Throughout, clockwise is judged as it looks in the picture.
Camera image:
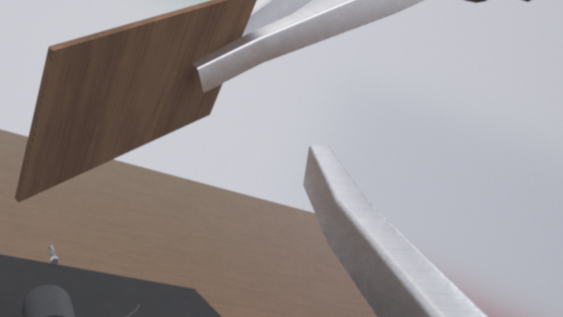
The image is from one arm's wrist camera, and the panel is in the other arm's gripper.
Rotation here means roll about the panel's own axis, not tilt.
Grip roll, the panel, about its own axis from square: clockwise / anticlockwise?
Clockwise
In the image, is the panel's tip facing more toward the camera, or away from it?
Toward
